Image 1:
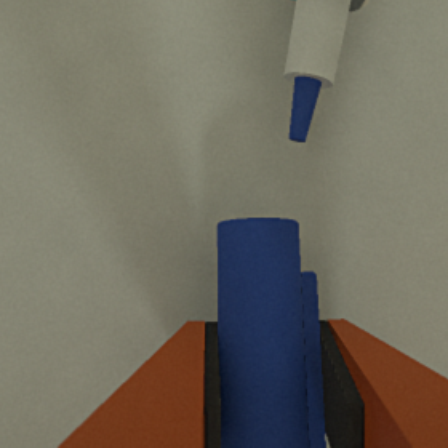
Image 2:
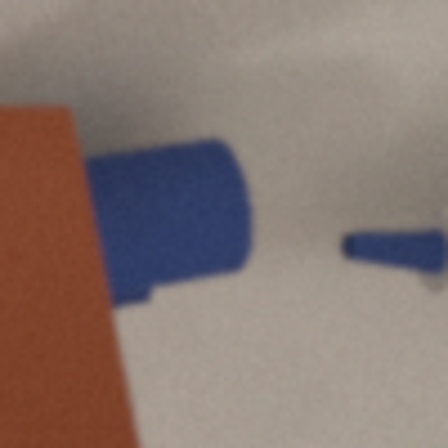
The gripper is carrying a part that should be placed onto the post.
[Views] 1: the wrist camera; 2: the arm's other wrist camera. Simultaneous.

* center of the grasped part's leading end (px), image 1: (257, 222)
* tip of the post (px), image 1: (297, 140)
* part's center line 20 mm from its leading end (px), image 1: (261, 353)
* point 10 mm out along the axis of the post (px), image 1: (286, 198)
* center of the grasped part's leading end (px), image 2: (227, 204)
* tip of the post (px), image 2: (347, 246)
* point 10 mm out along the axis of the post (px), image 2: (260, 240)
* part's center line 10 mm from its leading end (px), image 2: (131, 220)
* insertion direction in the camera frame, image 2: [0.93, 0.10, 0.34]
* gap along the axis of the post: 14.8 mm
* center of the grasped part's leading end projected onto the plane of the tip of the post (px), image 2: (358, 214)
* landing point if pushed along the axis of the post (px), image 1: (275, 135)
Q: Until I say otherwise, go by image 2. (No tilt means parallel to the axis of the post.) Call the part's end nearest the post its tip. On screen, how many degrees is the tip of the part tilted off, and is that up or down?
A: 13°, up
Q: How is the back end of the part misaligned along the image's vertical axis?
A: Tilted down
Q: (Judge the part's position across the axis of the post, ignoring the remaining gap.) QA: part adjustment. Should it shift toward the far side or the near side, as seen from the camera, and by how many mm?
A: Far side, 1.9 mm
